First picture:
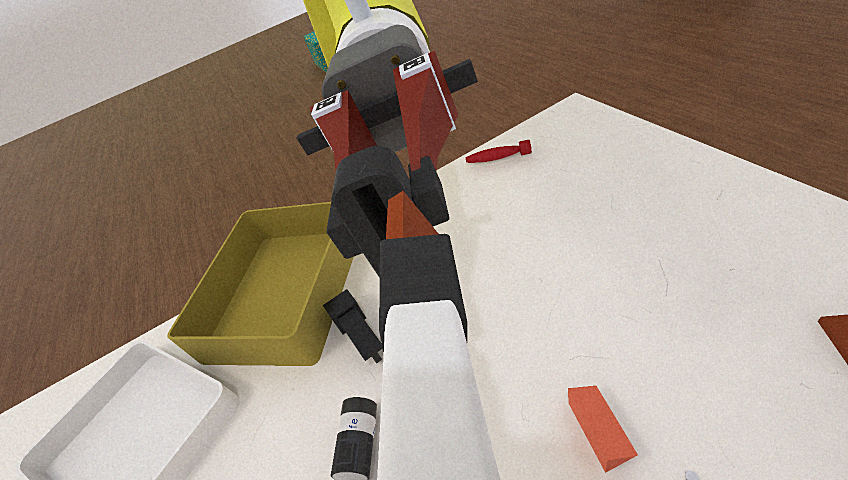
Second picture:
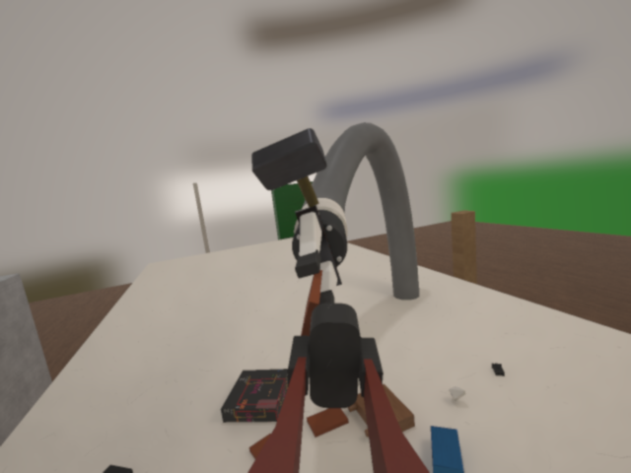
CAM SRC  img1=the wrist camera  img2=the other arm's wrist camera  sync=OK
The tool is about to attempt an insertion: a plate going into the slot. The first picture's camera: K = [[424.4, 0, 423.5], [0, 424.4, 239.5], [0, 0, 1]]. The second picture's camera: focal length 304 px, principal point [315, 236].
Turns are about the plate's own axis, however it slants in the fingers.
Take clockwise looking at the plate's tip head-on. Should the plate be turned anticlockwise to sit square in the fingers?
Yes

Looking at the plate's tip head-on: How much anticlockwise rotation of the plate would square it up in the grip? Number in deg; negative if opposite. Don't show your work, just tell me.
31

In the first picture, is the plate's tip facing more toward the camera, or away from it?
Away
